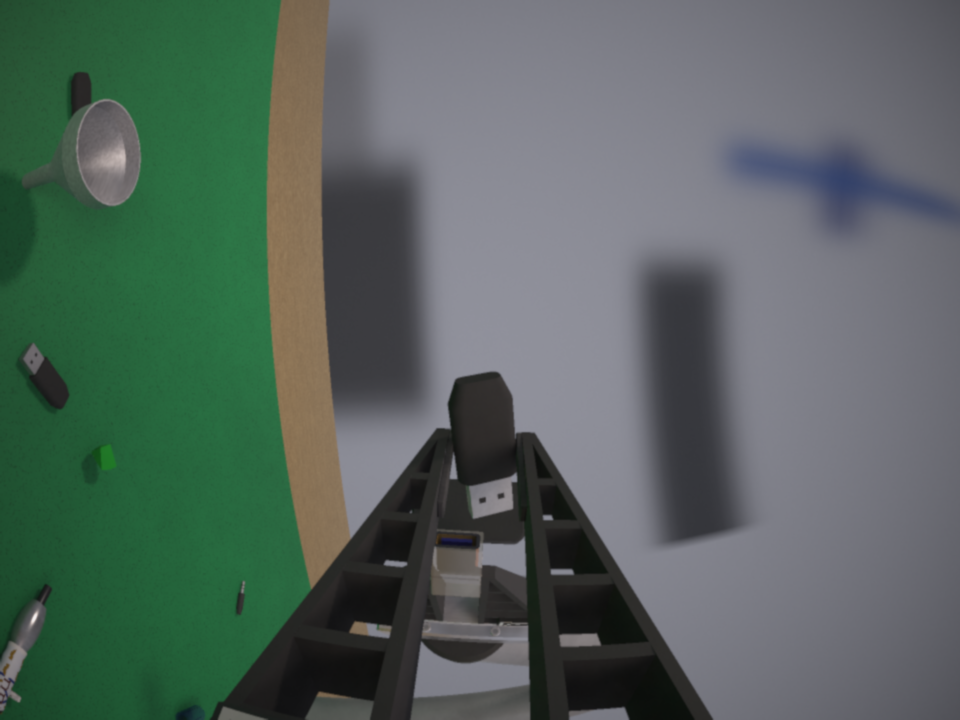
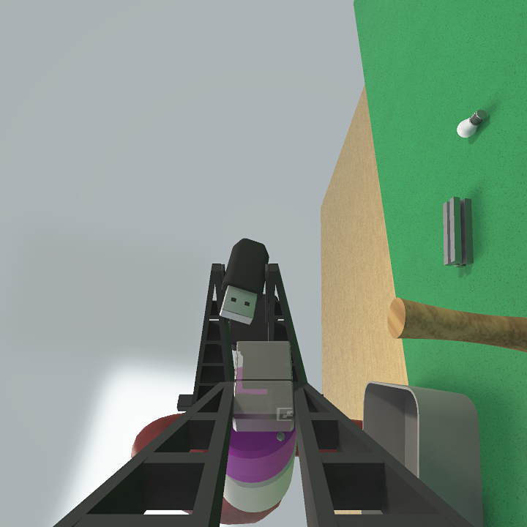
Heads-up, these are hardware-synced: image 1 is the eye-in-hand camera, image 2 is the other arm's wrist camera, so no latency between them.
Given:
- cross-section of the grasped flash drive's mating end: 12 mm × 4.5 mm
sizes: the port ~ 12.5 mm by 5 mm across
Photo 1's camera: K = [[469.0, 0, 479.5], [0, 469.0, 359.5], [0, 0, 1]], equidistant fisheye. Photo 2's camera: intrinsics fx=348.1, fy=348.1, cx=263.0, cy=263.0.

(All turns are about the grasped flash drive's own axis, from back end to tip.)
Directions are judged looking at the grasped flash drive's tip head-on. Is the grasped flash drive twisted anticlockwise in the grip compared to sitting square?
no

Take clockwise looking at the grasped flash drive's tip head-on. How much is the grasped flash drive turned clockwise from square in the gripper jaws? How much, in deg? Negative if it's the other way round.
18

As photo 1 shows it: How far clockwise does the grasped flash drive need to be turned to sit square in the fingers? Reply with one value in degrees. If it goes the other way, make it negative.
18
